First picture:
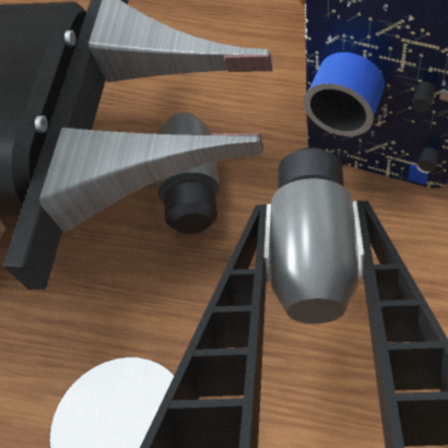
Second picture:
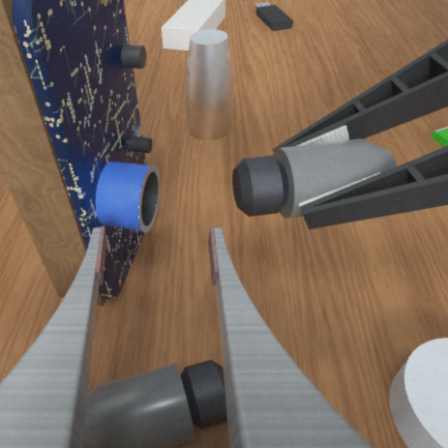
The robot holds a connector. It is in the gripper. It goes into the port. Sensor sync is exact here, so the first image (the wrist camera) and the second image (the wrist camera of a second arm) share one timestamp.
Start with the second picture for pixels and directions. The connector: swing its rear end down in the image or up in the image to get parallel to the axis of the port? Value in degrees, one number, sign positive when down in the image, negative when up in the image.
14
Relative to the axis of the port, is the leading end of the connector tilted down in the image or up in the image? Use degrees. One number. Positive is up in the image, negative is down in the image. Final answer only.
-14
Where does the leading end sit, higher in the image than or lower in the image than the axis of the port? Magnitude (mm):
higher, 6.8 mm
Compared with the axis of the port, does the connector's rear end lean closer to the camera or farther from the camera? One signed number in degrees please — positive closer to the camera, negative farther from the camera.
-16
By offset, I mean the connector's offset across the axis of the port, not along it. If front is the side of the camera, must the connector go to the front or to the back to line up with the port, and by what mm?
To the back, 5.5 mm.
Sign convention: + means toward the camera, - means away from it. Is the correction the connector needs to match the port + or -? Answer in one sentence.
The correction is -.
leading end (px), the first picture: (310, 161)
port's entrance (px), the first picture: (337, 110)
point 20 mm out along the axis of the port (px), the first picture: (317, 157)
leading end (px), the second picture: (236, 188)
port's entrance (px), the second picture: (150, 198)
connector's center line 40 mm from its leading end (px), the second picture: (365, 173)
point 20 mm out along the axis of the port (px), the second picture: (208, 206)
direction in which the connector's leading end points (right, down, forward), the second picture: [-0.99, 0.12, -0.01]
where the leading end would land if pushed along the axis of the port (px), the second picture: (148, 177)
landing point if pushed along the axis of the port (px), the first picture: (340, 91)
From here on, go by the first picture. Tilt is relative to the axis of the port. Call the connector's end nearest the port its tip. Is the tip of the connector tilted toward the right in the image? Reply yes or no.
no
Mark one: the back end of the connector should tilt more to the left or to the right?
left
